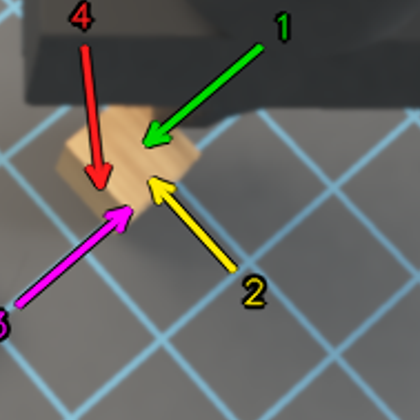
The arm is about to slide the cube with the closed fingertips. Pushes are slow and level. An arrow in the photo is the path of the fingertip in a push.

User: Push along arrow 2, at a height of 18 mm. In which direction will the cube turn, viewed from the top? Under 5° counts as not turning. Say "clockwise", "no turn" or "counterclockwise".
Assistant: no turn
